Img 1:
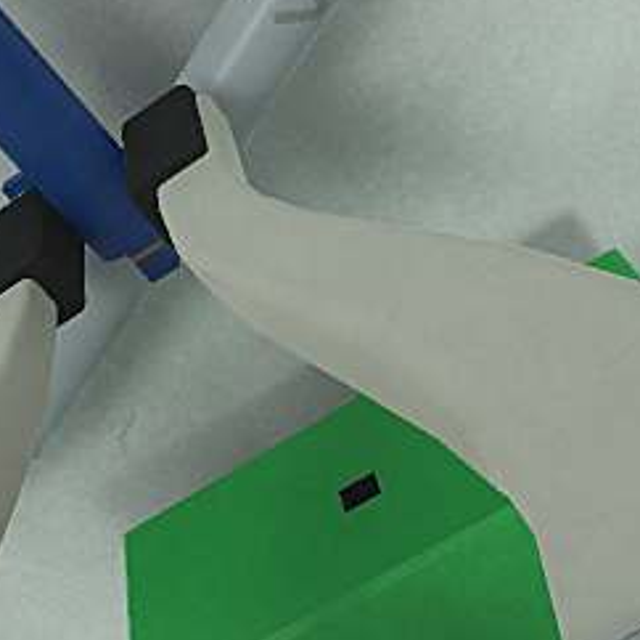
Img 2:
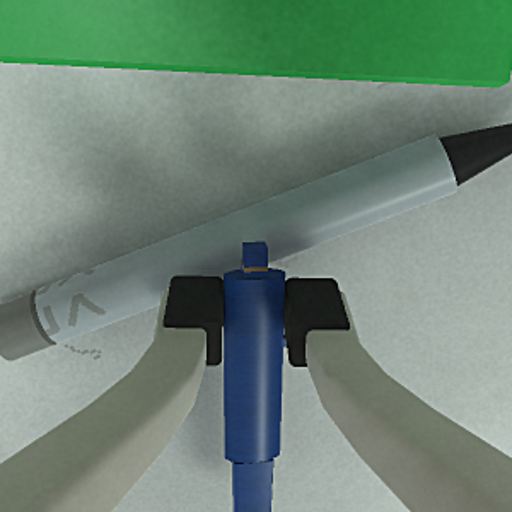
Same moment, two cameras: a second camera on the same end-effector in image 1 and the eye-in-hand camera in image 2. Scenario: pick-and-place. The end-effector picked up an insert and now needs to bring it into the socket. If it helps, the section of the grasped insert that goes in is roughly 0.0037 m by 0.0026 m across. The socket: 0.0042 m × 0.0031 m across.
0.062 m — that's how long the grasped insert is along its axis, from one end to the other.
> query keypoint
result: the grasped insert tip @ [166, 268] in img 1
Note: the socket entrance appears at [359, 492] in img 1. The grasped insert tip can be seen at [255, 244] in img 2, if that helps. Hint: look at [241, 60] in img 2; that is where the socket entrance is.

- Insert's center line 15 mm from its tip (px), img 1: [77, 166]
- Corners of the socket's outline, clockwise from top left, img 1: [339, 491], [373, 472], [380, 492], [345, 512]
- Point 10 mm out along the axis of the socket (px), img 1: [309, 429]
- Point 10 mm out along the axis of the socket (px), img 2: [237, 137]
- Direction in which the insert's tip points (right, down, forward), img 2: [0.01, -0.93, -0.37]
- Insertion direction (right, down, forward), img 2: [0.06, -0.93, -0.37]
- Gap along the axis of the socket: 28.9 mm
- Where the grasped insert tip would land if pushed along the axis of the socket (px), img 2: [266, 51]
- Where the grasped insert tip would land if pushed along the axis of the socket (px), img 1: [312, 448]
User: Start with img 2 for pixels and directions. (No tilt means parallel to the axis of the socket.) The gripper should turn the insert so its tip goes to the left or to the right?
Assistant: So the tip goes to the right.
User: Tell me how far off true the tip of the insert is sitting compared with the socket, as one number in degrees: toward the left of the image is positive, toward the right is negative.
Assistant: 2°
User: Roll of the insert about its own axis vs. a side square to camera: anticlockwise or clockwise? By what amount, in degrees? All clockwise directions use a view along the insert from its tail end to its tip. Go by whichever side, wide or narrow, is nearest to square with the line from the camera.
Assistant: Unclear from this view: somewhere between 29° clockwise and 4° anticlockwise. A closer look or another angle would help.
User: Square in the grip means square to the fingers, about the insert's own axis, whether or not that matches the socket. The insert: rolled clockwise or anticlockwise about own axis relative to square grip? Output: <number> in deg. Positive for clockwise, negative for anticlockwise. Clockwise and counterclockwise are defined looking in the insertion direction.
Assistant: +7
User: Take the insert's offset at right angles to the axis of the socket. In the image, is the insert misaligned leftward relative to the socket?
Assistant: No
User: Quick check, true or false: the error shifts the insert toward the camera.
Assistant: False
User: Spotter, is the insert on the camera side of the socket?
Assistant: No
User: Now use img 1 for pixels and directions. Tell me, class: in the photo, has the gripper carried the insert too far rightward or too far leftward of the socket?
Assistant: It has carried it too far leftward.
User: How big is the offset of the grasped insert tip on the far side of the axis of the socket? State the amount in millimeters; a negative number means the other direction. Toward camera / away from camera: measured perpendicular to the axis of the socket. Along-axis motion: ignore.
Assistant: +10.2
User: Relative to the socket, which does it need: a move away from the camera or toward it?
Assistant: toward
